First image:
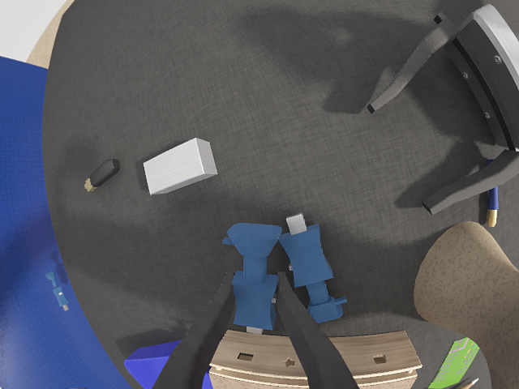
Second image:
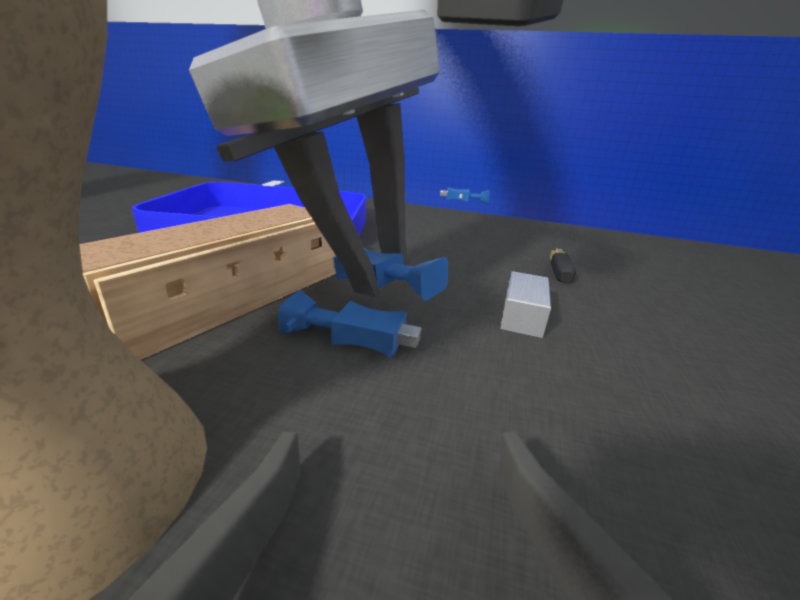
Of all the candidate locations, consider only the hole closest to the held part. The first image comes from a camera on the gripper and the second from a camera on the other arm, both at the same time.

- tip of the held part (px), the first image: (255, 330)
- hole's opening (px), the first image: (245, 356)
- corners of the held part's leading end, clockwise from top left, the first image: (249, 325), (263, 327), (261, 334), (247, 332)
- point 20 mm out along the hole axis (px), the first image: (243, 337)
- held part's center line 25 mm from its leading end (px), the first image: (255, 303)
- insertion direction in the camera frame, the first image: [0.05, 1.00, 0.07]
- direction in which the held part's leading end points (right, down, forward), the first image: [0.00, 0.97, 0.23]
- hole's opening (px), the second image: (316, 243)
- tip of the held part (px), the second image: (337, 260)
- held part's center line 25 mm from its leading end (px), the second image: (367, 265)
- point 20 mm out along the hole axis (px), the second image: (339, 250)
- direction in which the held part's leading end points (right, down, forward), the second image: [-0.80, -0.19, 0.57]
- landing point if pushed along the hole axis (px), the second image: (308, 251)
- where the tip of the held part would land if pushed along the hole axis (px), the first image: (257, 355)

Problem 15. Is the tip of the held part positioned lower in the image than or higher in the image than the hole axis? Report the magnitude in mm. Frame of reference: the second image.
6.5 mm lower

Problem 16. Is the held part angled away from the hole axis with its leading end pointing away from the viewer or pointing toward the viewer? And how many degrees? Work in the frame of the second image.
8 deg away

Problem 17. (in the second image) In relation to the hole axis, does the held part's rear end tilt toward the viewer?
yes

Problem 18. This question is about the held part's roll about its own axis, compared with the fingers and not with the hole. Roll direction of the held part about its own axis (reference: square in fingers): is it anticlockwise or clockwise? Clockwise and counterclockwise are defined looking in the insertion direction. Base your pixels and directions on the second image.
clockwise

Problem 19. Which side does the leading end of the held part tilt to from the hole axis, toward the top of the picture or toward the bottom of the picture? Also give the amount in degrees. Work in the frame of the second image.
5 deg down

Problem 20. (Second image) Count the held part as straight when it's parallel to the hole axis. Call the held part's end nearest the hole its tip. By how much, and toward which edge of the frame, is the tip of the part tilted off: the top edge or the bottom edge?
5° toward the bottom edge

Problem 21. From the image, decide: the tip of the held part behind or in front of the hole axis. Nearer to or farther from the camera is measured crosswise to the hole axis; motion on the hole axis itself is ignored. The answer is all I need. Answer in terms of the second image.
in front

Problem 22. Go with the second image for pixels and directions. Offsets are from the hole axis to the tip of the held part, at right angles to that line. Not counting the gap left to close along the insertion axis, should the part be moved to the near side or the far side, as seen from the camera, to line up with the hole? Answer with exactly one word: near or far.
far

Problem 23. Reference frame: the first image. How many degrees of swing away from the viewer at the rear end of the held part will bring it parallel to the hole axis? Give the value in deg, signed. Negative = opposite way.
9

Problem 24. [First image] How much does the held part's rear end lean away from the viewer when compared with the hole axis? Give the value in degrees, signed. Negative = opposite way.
-9

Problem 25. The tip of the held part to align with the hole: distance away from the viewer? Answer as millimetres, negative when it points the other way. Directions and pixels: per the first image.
-0.8
